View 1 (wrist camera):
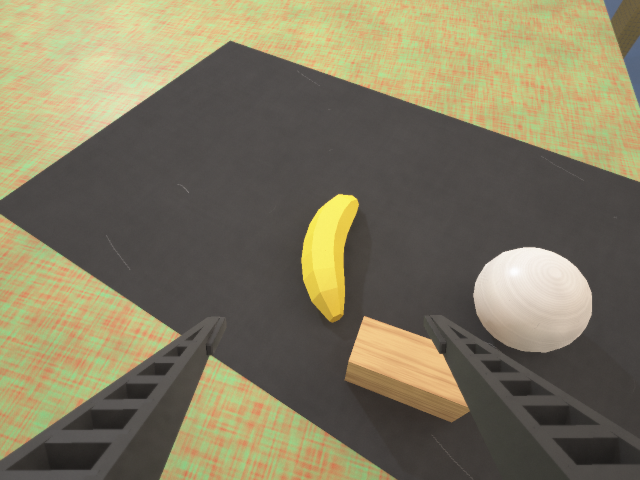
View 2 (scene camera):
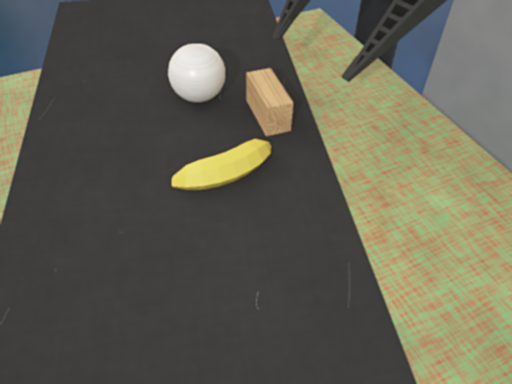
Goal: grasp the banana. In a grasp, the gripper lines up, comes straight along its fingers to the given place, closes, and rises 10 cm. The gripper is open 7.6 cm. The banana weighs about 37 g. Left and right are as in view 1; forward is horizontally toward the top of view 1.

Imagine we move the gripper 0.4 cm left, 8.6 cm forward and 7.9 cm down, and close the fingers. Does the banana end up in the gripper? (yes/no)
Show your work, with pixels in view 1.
Open fingertips: [261, 249] and [372, 248]
Their height above the table: 1.0 cm
Way in: clear.
The fingers overlap it by 2.4 cm from their tips.
Width at the pads: 2.8 cm
Once gripped, the pads press on it about 10° from head-on.
Weight: about 37 g
Center of mass: [328, 245]
The pads can hold that.
Answer: yes
